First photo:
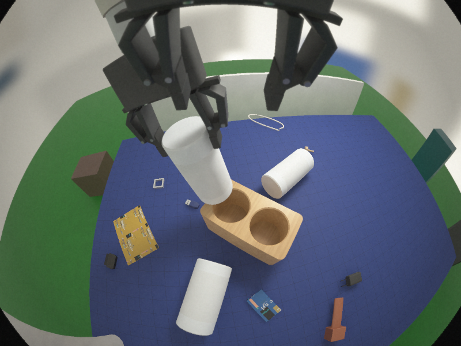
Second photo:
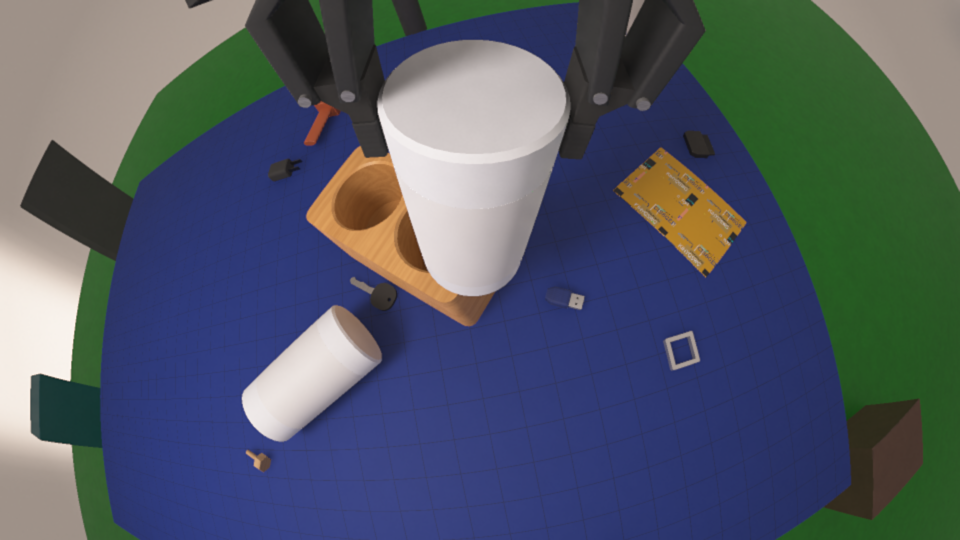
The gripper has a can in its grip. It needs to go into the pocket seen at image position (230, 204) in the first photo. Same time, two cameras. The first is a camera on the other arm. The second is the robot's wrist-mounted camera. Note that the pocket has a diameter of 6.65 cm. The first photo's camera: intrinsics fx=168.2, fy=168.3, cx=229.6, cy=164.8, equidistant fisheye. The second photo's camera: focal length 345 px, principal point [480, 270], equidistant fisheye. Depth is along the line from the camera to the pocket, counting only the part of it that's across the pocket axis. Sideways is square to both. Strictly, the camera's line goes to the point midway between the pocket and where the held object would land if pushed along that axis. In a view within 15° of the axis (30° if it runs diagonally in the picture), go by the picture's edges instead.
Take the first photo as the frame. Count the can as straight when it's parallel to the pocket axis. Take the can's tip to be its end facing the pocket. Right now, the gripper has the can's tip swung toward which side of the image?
Right
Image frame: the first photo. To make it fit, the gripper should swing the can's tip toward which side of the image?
Left
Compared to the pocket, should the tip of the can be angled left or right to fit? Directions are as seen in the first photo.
Left.
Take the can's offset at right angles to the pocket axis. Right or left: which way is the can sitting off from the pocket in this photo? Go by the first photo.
left
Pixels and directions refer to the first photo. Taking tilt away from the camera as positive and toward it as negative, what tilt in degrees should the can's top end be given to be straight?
-2°
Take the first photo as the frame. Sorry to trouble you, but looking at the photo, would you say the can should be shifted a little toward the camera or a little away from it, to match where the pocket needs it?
toward
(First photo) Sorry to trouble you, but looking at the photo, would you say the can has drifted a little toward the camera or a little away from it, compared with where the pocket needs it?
away
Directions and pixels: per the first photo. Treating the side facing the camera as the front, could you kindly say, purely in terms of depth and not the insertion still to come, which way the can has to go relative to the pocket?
Toward the front
